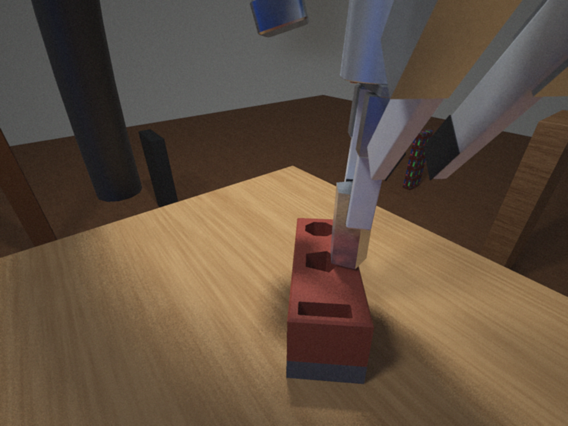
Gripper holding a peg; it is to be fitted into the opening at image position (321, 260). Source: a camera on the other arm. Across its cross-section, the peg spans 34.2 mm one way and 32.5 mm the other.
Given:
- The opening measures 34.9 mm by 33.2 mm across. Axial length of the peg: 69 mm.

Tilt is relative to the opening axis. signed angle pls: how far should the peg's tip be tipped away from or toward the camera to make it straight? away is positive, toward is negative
-2.9°
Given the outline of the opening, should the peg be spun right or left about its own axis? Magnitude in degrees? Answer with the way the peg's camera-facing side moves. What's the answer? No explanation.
right, 0.2 degrees
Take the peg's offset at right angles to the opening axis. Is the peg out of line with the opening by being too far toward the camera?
No
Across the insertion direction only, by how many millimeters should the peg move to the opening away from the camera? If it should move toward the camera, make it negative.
-5.8 mm
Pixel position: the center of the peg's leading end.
(346, 257)
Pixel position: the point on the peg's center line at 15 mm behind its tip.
(348, 243)
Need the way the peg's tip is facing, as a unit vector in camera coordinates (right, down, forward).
[0.00, 0.88, 0.47]
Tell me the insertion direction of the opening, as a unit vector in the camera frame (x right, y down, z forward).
[0.00, 0.91, 0.42]
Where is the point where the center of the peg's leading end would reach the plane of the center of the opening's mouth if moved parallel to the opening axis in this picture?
(346, 260)
